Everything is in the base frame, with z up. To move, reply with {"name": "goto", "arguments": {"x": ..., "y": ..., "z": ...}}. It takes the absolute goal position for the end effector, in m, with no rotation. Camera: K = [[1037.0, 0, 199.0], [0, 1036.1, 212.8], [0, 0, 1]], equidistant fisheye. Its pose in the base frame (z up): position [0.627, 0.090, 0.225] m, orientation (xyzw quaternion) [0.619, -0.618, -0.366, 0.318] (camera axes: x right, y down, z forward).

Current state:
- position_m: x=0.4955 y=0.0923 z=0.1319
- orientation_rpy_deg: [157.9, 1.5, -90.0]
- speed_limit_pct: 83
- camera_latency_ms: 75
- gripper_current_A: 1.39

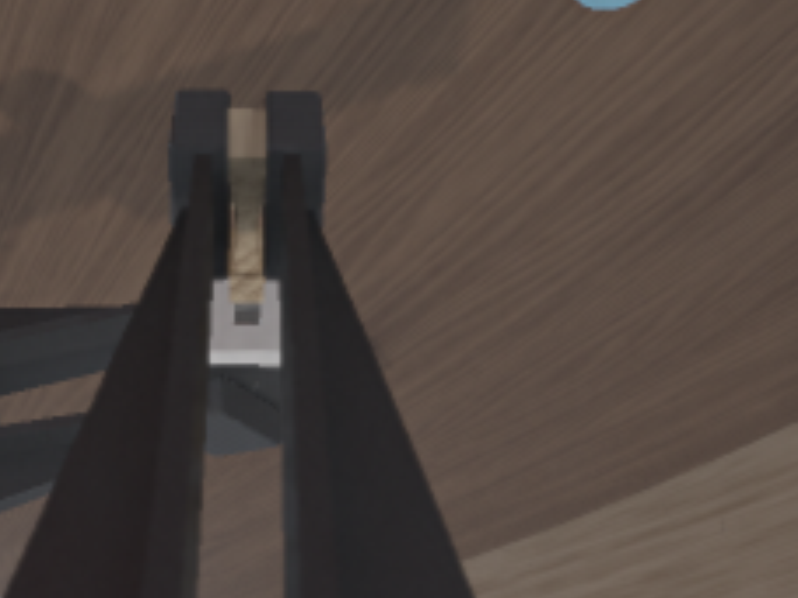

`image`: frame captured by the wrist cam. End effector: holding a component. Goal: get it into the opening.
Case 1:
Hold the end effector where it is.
{"name": "goto", "arguments": {"x": 0.4955, "y": 0.0923, "z": 0.1319}}
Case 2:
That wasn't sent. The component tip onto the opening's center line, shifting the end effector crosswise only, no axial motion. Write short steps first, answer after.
Now at x=0.4955 y=0.0923 z=0.1319
Move by x=0.0000 y=-0.0001 z=0.0000
x: 0.4955 + 0.0000 = 0.4955
y: 0.0923 - 0.0001 = 0.0922
z: 0.1319 + 0.0000 = 0.1319
=> {"name": "goto", "arguments": {"x": 0.4955, "y": 0.0922, "z": 0.1319}}
